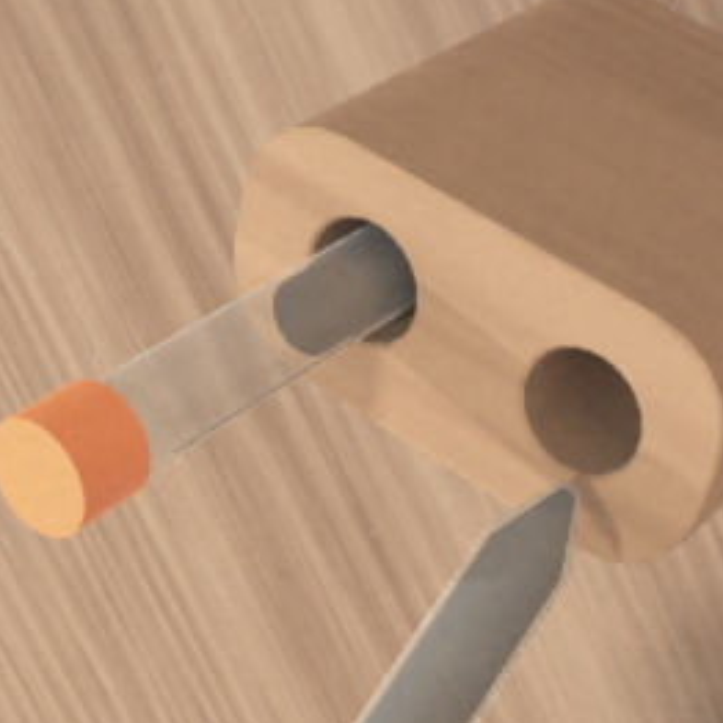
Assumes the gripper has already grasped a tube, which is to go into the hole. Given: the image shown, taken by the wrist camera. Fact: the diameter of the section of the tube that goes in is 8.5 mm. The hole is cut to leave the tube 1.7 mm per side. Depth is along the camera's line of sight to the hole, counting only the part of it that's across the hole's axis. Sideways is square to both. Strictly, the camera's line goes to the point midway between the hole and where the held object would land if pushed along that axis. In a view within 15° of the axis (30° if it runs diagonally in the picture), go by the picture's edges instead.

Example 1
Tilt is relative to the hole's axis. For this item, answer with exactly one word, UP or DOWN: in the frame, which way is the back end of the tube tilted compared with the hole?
DOWN
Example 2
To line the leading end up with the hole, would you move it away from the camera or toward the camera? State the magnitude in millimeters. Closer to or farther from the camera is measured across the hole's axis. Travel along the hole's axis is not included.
Toward, 3.9 mm
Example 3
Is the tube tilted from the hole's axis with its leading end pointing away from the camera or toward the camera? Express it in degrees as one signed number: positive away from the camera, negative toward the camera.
-14
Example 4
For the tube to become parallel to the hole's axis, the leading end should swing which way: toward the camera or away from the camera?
Away
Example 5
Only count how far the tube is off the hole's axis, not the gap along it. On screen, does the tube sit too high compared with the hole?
No
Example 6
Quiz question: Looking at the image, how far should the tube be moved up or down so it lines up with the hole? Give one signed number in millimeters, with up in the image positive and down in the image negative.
+4.7 mm
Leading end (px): [570, 489]
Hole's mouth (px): [579, 414]
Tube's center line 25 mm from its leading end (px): [428, 704]
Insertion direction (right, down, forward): [0.63, -0.51, 0.59]
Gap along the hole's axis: 2.3 mm
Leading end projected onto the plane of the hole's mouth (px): [584, 477]
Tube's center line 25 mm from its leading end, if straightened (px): [404, 620]
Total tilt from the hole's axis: 21°
